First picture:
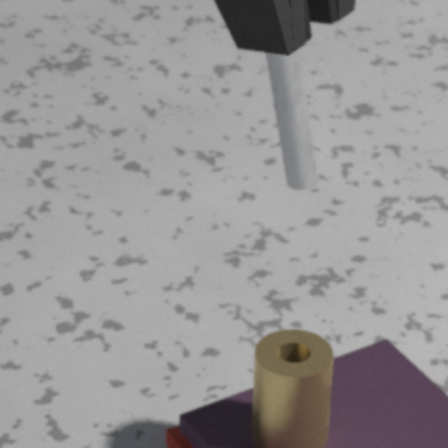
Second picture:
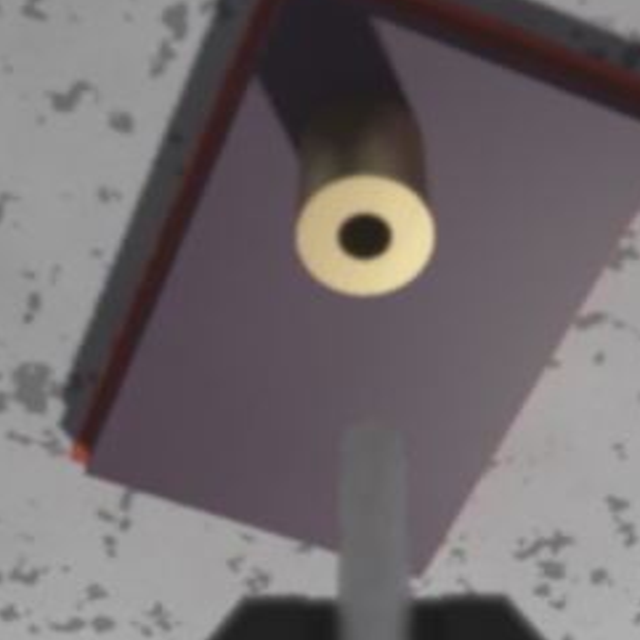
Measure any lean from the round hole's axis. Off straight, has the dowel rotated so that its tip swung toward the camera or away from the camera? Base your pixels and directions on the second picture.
Away from the camera
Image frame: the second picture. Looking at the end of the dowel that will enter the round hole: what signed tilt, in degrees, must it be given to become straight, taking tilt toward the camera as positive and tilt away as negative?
12°
